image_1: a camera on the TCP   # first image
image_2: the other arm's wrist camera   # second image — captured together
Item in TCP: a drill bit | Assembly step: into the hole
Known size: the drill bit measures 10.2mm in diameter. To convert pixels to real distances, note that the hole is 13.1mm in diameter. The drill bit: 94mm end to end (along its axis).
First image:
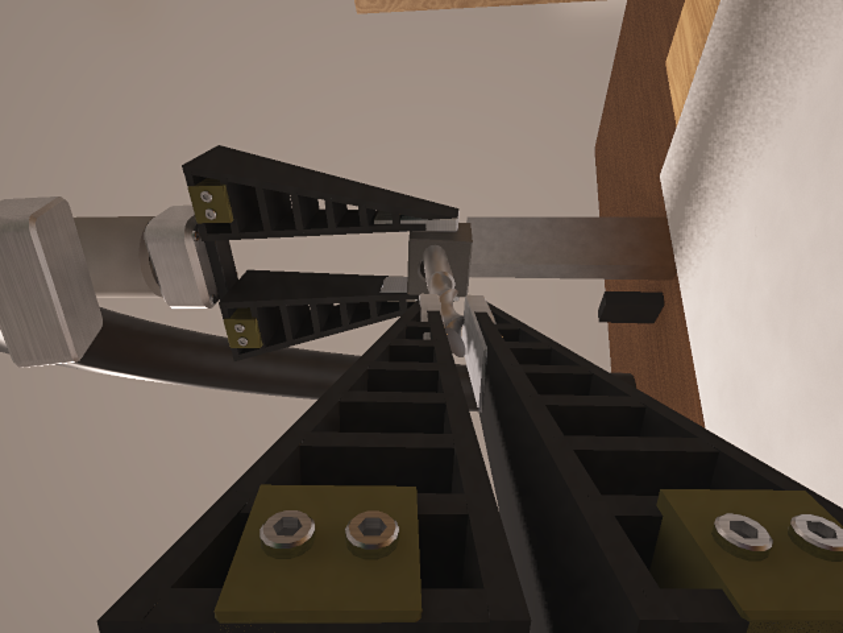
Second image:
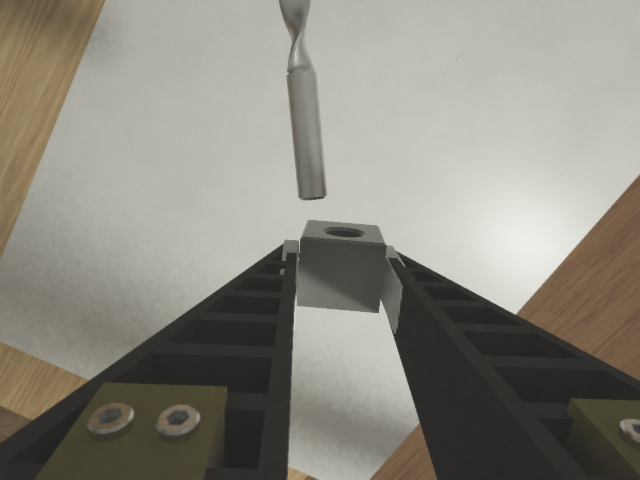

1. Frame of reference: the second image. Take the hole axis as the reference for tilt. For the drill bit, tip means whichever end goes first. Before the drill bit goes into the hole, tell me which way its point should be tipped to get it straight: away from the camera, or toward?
Away
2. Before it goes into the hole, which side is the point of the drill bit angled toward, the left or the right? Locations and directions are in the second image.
It's angled toward the right.
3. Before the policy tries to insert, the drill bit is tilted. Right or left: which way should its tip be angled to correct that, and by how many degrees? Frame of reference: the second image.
Left, 9 degrees
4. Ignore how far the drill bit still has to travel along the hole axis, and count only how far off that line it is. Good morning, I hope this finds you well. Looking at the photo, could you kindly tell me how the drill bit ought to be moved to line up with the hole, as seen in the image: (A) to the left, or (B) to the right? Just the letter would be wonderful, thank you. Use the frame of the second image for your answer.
B
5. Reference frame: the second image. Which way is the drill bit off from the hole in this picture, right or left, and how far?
Left, 11.8 mm
